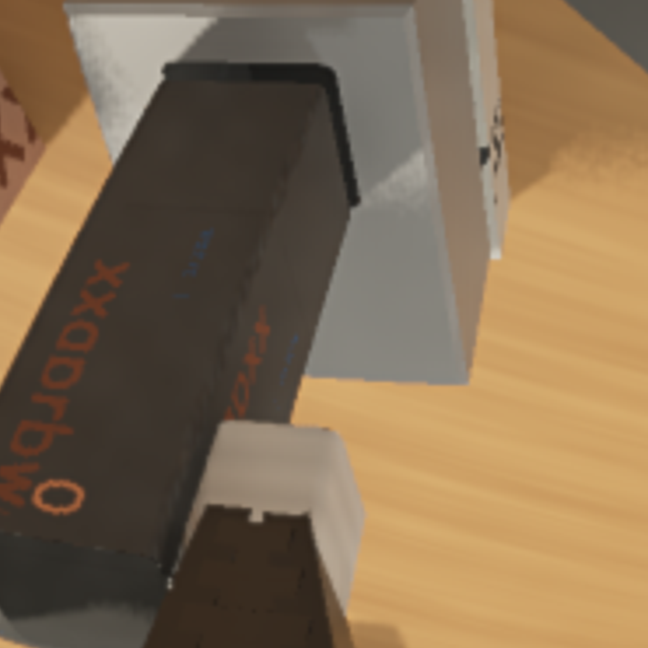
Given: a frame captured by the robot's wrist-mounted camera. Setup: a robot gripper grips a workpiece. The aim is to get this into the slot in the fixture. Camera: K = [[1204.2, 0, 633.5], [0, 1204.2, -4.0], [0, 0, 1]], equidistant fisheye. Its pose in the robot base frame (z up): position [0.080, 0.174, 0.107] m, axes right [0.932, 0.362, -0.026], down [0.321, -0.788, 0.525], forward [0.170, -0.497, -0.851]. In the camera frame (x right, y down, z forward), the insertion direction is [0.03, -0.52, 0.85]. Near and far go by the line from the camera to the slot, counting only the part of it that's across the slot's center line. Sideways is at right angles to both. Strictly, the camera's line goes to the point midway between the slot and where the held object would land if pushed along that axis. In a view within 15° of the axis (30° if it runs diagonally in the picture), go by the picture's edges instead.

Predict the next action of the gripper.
It's lined up and straight, so slide it straight in.
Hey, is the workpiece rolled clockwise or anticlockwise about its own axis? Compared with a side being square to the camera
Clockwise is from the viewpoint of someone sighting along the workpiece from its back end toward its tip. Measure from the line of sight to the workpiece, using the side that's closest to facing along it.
Anticlockwise
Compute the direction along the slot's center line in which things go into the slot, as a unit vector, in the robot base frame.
[0.00, 0.00, -1.00]
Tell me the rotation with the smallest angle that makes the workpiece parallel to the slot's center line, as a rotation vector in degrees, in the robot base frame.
[0, 0, 0]
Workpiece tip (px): [255, 152]
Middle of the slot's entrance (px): [261, 137]
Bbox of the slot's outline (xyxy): [158, 60, 362, 209]
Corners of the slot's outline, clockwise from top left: [158, 60], [334, 63], [362, 209], [198, 202]
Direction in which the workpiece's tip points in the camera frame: [0.03, -0.53, 0.85]
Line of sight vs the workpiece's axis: 44 deg
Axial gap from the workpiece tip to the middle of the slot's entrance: 1.8 mm
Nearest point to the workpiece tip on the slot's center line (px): [256, 150]
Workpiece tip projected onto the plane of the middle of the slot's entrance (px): [261, 139]
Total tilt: 0 deg
